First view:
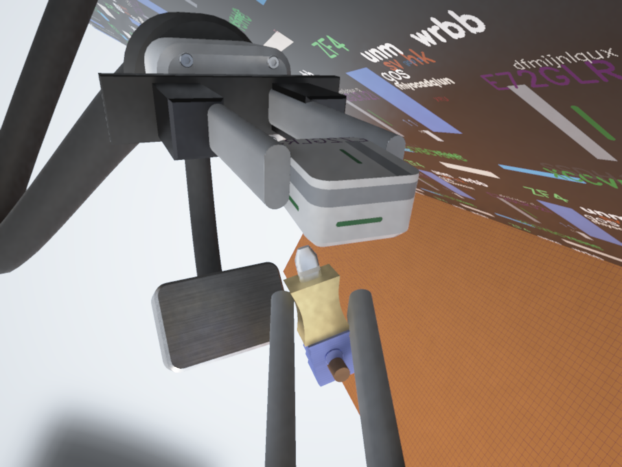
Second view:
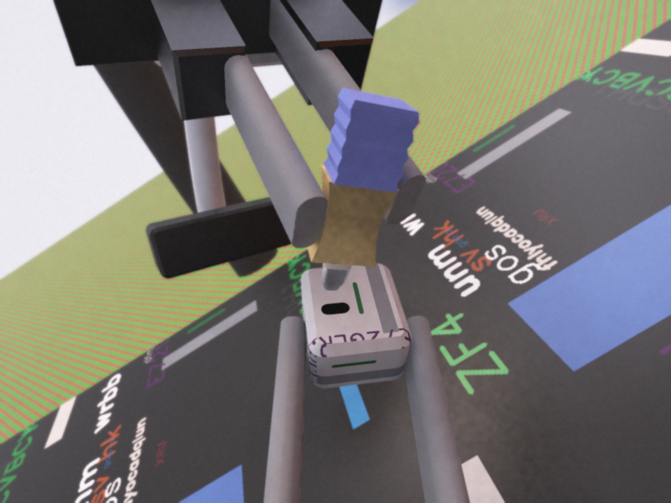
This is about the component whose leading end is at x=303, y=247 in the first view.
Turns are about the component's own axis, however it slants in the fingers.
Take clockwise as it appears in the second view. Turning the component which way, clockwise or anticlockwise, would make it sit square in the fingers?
anticlockwise
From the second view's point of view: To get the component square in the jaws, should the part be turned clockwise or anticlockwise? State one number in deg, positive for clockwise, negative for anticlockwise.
-15
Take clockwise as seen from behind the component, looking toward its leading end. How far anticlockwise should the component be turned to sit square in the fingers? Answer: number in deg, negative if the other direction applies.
+15
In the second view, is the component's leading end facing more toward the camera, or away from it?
away
